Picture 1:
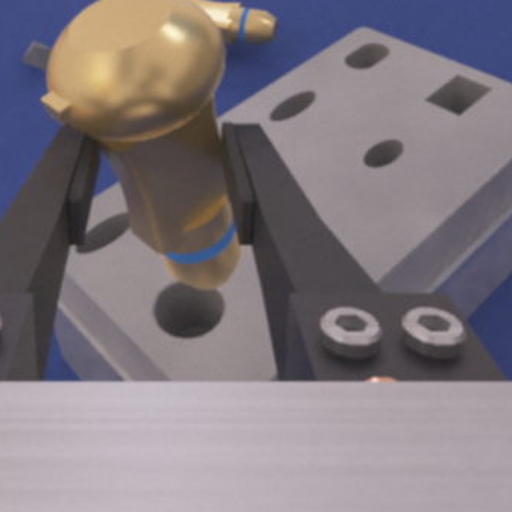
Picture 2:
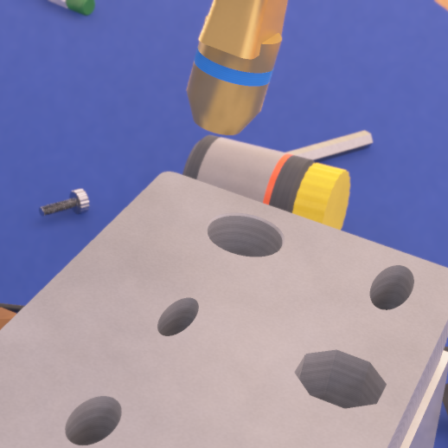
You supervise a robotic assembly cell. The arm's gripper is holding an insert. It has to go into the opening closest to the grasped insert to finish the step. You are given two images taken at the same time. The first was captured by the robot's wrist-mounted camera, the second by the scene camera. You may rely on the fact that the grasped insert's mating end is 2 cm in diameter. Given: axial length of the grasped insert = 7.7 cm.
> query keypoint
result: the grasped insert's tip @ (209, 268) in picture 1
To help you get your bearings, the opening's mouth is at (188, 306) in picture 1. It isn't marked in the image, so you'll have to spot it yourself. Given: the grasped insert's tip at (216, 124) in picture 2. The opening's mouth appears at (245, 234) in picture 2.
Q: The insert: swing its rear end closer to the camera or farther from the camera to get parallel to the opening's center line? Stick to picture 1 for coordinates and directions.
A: farther

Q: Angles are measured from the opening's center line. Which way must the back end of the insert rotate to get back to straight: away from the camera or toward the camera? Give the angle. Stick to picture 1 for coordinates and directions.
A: Away from the camera, 2°

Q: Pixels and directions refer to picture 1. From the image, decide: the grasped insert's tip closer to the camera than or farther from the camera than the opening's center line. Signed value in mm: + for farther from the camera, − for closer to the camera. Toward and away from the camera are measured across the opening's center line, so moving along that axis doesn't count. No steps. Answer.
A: -11.8

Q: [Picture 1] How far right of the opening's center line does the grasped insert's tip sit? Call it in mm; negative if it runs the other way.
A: 7.1

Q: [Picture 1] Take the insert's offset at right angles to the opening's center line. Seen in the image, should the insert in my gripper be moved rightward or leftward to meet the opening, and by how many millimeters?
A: Leftward, 7.1 mm

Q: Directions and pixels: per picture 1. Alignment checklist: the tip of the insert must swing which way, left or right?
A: left

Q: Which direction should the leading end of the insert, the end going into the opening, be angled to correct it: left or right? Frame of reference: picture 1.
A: left

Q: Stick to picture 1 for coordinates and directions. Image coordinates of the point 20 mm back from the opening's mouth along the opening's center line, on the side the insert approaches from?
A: (180, 260)

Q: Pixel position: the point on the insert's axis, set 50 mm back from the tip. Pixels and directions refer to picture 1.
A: (157, 124)

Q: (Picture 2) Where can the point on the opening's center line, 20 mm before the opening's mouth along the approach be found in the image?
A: (258, 170)

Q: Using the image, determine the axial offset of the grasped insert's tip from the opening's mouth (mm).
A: 28.4 mm

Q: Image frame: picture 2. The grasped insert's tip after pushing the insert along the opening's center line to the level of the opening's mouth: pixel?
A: (200, 216)

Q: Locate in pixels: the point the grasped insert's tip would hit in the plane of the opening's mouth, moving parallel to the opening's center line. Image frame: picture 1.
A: (219, 337)
